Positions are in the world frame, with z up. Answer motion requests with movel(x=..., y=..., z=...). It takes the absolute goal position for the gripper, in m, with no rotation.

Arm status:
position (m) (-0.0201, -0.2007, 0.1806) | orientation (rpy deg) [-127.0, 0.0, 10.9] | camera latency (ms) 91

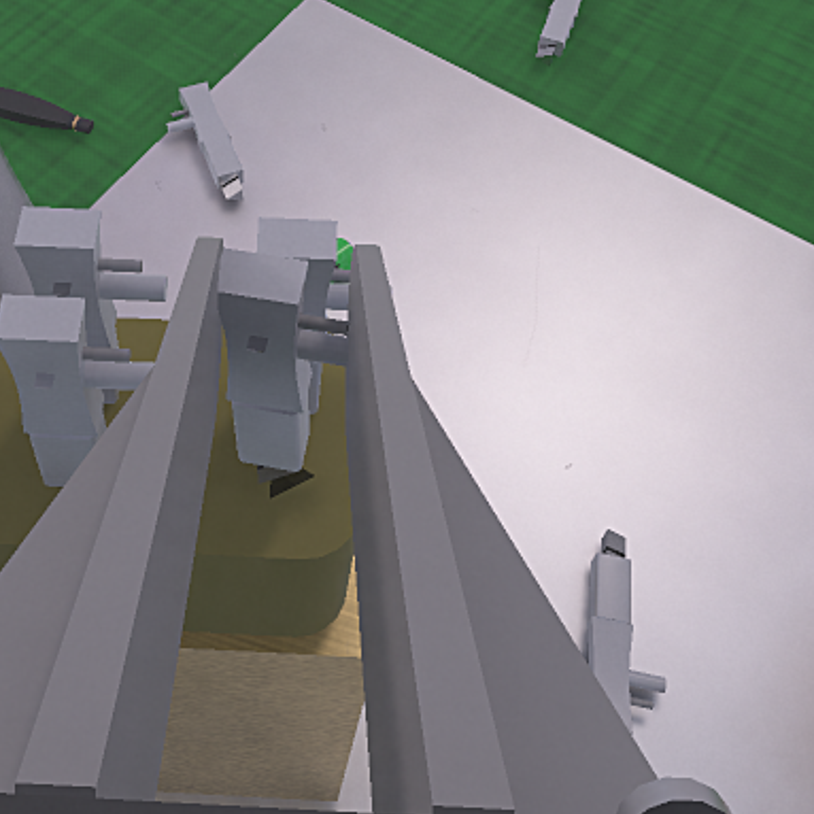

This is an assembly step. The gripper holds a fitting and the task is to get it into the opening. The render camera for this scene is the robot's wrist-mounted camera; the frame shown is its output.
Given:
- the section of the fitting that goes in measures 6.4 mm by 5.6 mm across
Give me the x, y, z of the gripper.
(-0.0201, -0.2007, 0.1806)
